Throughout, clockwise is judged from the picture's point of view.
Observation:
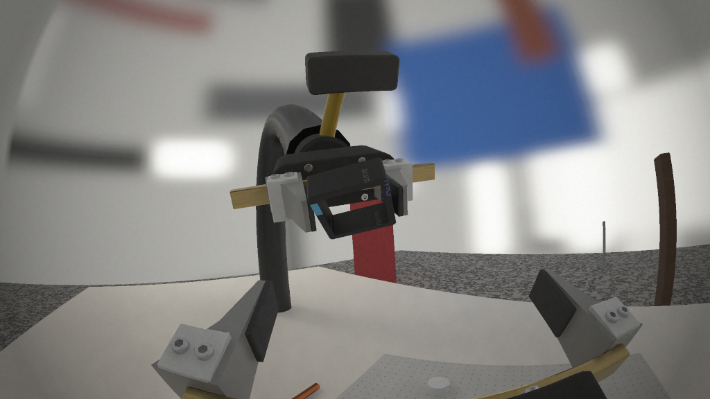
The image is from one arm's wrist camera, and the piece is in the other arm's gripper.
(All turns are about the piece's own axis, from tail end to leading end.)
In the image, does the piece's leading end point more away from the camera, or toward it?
toward
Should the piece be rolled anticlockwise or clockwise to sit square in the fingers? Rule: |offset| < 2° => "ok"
clockwise
